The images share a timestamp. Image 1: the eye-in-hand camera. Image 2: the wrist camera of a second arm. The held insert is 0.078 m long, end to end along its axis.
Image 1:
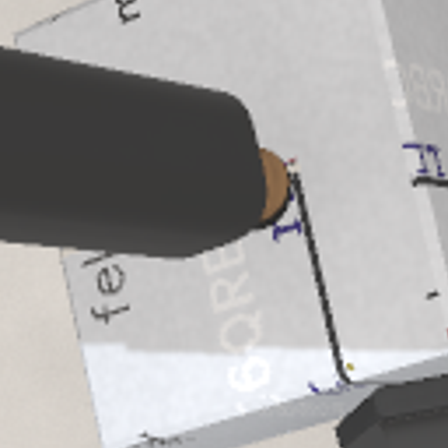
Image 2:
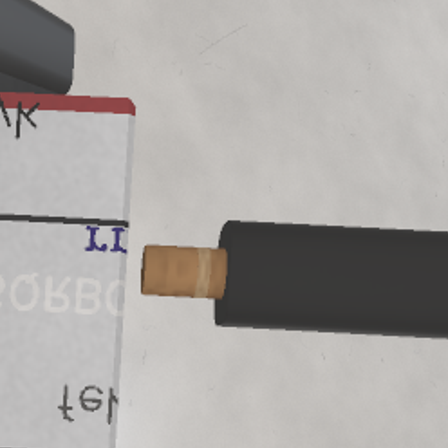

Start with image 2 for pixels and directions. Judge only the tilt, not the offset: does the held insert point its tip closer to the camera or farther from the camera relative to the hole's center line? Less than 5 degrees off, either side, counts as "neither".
neither
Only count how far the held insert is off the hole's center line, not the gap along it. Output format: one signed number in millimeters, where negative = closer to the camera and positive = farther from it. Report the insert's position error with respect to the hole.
-1.3
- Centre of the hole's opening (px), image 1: [256, 190]
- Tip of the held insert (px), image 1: [257, 184]
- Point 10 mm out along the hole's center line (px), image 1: [179, 179]
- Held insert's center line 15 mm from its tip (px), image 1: [136, 166]
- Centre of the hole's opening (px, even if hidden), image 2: [118, 272]
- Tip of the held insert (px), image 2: [143, 269]
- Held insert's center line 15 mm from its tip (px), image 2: [294, 277]
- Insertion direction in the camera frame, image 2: [-1.00, -0.06, 0.04]
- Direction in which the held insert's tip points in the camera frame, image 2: [-1.00, -0.06, 0.04]
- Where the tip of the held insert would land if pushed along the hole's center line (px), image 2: [119, 268]
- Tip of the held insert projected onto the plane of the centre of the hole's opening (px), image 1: [274, 187]
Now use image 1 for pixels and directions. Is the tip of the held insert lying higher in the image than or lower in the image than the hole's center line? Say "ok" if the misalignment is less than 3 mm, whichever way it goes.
ok
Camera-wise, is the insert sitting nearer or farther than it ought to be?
nearer
